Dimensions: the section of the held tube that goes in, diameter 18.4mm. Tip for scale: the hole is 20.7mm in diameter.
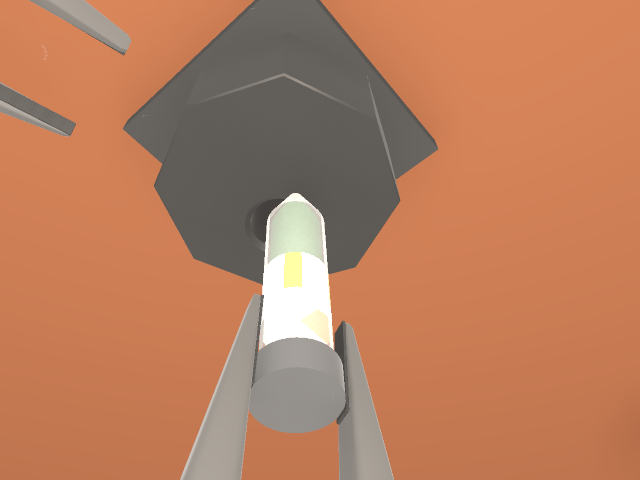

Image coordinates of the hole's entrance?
x=279, y=226

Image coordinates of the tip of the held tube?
x=295, y=198

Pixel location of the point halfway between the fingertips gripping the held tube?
x=300, y=314

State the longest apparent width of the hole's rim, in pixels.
59

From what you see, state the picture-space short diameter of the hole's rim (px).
48

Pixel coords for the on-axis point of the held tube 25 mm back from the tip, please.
x=295, y=241

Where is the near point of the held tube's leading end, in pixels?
x=295, y=192

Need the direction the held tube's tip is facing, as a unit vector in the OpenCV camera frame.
[-0.04, -0.57, 0.82]

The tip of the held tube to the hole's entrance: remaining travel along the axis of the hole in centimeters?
0.2 cm

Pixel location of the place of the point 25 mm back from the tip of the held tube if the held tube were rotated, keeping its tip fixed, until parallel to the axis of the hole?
x=294, y=240

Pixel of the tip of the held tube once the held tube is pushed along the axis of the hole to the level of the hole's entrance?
x=295, y=195

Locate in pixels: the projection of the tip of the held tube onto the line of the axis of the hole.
x=279, y=229

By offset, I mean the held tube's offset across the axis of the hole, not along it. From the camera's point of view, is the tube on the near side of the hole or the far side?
The near side.

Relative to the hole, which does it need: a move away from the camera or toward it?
away

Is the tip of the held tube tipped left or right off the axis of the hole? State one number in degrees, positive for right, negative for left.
-1
